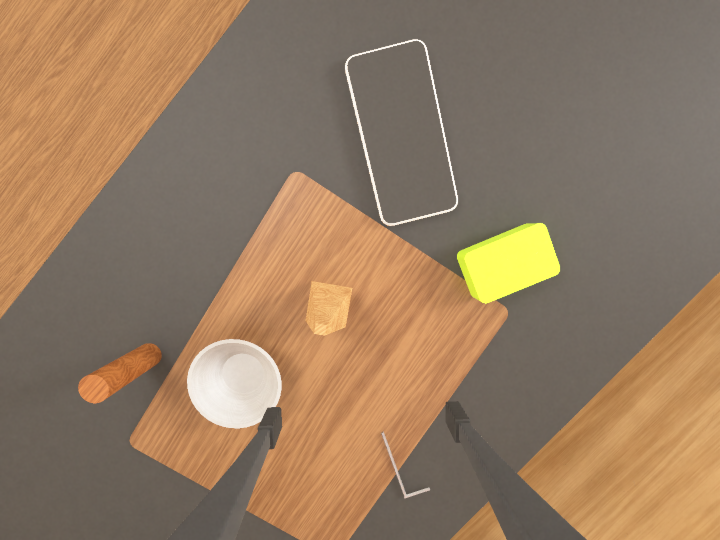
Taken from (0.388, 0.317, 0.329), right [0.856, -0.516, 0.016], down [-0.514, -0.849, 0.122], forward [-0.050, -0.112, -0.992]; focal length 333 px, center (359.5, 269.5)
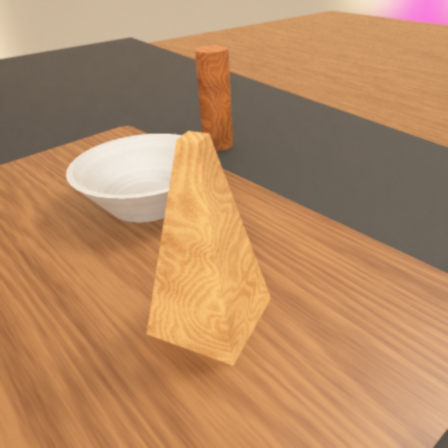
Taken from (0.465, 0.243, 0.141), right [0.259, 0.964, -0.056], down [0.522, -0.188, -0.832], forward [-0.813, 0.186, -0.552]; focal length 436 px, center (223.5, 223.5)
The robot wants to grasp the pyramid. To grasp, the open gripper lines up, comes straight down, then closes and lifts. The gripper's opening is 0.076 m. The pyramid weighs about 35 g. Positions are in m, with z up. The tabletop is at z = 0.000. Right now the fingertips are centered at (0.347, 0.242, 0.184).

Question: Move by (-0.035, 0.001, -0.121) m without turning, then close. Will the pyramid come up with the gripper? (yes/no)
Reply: no
